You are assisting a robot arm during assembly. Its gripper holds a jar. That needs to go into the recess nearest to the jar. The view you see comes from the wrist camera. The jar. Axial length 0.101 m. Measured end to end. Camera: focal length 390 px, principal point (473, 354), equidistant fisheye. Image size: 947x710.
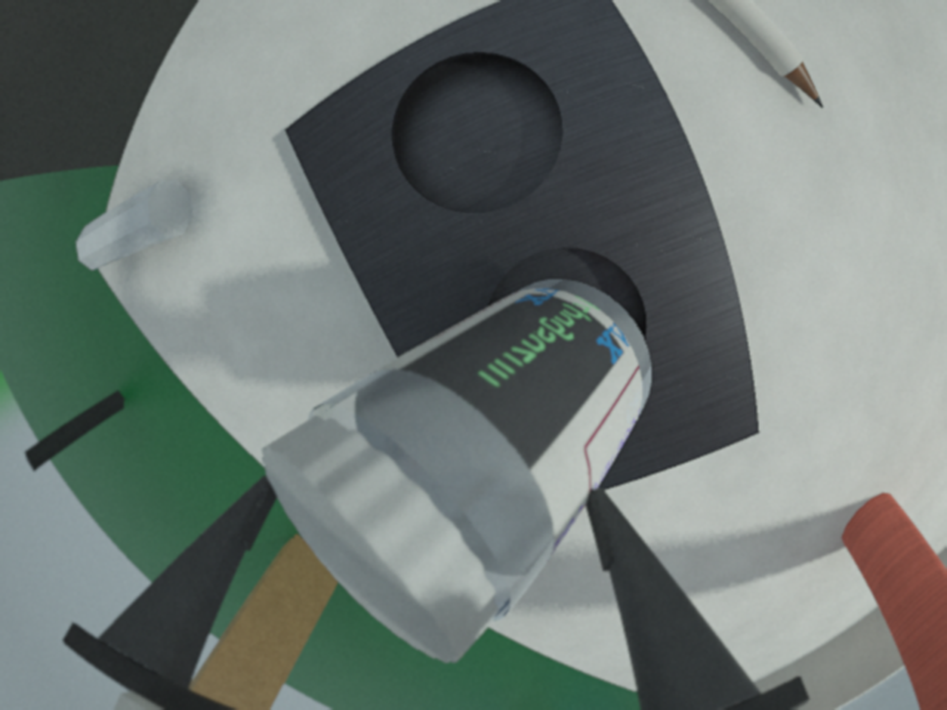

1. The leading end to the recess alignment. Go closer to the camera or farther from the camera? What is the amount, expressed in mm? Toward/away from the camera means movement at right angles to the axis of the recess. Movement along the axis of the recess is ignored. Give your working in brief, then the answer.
Leading end at (569, 361), recess at (566, 330)
Gap along the axis ≈ 25.1 mm
Pushed straight in, it lands at (566, 338)
Its miss has a component of 8.4 px farther from the camera
Scale that way ≈ 2.25 px/mm
Offset = 8.4 / 2.25 = 3.7 mm
=> 3.7 mm closer

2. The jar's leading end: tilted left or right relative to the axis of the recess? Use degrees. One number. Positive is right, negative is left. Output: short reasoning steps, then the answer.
Leading end at (569, 361)
50 mm back along its center line: (490, 438)
If it were straight, that would be at (578, 439)
The difference has a component of 91.0 px left
At about 3.83 px/mm, that's 91.0 / 3.83 = 23.8 mm
Its back end leans asin(23.8 / 50) = 28° that way, so its leading end points right
=> 28
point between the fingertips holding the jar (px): (425, 495)
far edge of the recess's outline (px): (577, 402)
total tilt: 28 degrees
